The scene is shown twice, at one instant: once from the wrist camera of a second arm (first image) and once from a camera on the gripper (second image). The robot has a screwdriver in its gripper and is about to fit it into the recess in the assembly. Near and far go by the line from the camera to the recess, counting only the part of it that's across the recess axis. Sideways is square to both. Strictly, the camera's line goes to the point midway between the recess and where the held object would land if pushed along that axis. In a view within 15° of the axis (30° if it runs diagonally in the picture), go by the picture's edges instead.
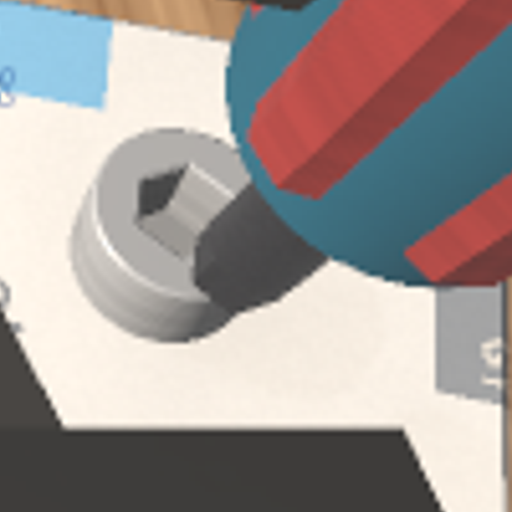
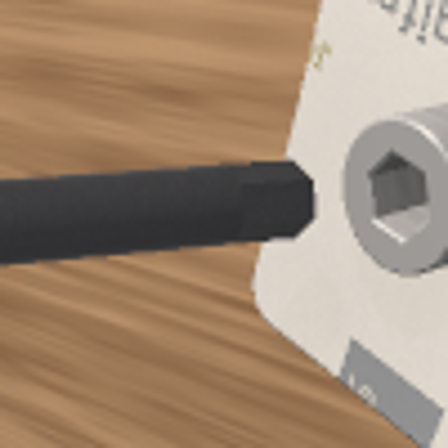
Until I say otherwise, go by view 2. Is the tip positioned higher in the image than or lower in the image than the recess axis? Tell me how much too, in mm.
Higher, 2.6 mm
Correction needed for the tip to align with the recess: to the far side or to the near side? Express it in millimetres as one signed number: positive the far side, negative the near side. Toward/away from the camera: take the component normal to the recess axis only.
-8.2
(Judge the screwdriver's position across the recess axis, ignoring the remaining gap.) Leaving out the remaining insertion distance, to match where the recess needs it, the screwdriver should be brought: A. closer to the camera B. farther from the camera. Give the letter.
A
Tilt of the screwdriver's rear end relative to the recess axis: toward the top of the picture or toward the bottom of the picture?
Up
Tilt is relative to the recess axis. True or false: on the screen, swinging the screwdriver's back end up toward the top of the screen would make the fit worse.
True
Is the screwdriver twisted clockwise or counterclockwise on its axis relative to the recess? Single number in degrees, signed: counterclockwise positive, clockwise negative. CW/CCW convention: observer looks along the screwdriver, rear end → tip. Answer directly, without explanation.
-0.5
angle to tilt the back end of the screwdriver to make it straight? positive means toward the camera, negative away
+8.5°
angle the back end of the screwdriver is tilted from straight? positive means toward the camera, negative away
-8.5°
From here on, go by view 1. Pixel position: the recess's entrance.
(186, 210)
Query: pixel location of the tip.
(235, 269)
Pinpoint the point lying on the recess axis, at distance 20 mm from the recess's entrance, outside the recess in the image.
(242, 110)
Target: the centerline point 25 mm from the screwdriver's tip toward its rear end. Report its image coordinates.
(309, 201)
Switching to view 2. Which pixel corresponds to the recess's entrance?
(397, 197)
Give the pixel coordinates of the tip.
(297, 198)
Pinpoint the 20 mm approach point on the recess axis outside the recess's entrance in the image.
(272, 232)
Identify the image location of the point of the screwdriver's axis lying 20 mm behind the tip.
(141, 211)
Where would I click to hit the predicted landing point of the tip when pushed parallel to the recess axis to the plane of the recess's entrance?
(338, 187)
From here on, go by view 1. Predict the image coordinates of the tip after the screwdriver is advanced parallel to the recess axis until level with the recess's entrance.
(216, 299)
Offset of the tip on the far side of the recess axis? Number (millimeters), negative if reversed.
-6.2
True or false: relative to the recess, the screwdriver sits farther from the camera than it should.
False
